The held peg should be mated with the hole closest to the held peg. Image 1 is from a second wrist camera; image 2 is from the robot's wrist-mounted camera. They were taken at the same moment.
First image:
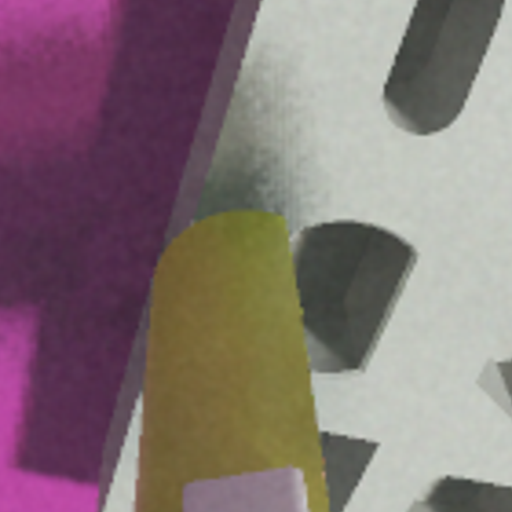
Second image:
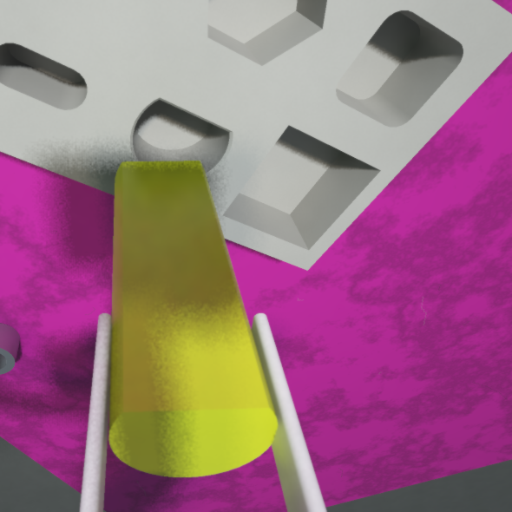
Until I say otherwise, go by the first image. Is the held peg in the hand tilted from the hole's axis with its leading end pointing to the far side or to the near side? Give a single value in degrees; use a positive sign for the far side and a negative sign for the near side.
0

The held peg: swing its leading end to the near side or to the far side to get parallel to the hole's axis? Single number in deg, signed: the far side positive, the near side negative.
0
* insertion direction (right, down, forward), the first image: [0.01, -0.58, 0.82]
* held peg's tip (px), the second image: (160, 183)

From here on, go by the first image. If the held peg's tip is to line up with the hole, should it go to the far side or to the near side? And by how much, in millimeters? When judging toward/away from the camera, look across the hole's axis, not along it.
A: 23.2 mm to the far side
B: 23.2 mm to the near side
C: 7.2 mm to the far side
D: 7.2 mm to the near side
C

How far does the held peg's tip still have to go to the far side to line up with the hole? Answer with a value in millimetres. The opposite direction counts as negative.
7.2
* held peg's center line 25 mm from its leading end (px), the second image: (165, 223)
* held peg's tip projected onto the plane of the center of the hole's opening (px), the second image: (160, 181)
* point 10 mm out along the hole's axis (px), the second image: (184, 154)
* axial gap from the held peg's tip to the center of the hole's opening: 1.4 mm
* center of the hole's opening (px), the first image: (338, 304)

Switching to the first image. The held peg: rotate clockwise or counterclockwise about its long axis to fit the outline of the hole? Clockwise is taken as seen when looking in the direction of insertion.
clockwise

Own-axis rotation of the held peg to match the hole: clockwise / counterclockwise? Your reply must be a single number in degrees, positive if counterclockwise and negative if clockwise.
-26
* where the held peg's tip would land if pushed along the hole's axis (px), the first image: (244, 287)
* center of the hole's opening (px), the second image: (181, 141)

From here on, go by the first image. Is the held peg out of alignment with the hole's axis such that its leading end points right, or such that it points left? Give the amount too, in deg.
0 deg
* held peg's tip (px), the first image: (244, 291)

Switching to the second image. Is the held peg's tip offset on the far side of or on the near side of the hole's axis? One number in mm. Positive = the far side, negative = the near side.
15.5

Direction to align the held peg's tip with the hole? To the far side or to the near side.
near side
